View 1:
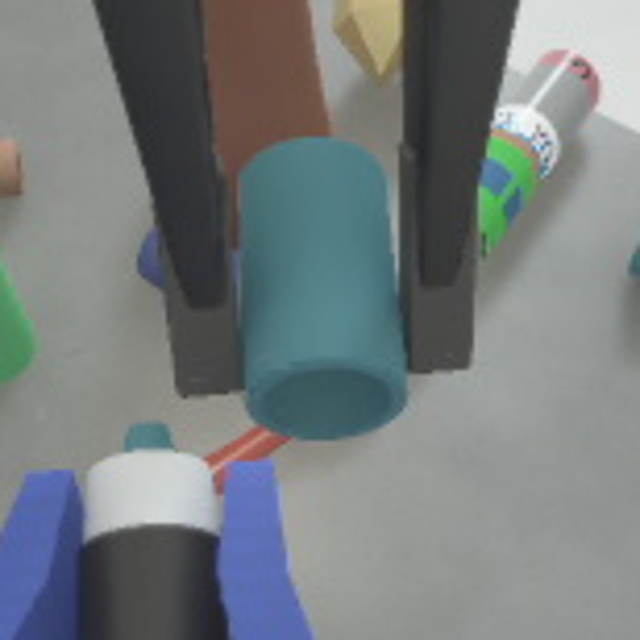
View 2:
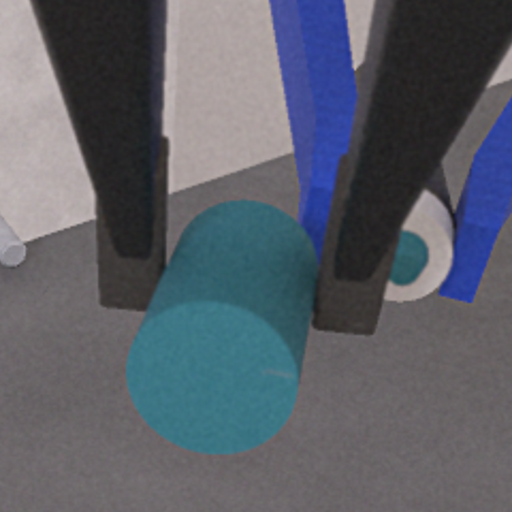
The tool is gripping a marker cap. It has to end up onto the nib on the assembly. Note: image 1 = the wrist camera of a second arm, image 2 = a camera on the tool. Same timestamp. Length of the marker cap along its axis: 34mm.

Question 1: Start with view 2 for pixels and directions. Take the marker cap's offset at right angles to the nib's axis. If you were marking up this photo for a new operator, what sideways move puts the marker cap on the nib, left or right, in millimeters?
Right, 22 mm

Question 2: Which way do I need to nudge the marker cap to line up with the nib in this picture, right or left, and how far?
Right, 22 mm

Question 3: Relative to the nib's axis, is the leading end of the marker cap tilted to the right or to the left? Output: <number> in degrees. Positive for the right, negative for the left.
3

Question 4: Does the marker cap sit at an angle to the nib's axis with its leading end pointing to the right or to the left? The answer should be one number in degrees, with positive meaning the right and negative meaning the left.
3

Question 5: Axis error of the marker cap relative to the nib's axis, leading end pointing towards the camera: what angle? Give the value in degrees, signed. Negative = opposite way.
3

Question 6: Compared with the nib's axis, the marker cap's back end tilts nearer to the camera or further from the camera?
further

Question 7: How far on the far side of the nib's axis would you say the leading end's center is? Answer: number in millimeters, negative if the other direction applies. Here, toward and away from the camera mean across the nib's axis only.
0

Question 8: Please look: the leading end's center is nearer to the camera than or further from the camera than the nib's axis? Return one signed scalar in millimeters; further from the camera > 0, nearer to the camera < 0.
0

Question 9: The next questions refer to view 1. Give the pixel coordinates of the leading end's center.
(326, 403)

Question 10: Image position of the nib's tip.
(147, 429)

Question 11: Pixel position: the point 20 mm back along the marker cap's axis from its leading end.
(317, 270)

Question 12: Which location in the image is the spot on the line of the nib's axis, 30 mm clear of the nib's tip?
(139, 221)

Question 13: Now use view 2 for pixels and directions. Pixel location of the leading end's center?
(245, 267)

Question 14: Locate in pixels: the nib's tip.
(402, 270)

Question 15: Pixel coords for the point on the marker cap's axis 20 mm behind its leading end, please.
(226, 329)

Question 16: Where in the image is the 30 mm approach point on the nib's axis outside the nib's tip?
(412, 360)

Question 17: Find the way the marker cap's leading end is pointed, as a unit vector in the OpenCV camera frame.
[0.20, -0.41, 0.89]

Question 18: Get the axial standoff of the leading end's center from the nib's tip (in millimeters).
3

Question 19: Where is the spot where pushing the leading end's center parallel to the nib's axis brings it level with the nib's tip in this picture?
(246, 260)

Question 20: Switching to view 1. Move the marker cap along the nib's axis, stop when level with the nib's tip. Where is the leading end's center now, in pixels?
(328, 421)
